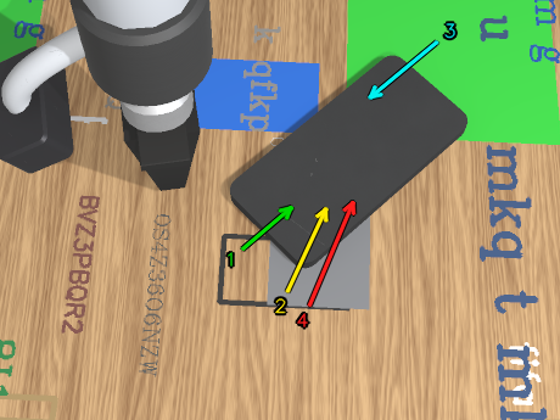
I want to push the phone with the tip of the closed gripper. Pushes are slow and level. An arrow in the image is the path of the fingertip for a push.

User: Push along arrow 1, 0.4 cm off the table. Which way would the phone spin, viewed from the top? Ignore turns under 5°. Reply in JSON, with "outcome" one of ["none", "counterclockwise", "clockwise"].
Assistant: {"outcome": "none"}
